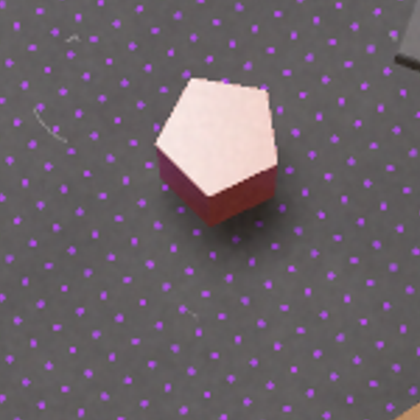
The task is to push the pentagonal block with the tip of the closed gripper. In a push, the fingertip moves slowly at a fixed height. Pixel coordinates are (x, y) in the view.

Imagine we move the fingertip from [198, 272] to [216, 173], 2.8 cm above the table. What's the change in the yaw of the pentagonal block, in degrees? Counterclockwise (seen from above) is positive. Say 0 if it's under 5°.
0
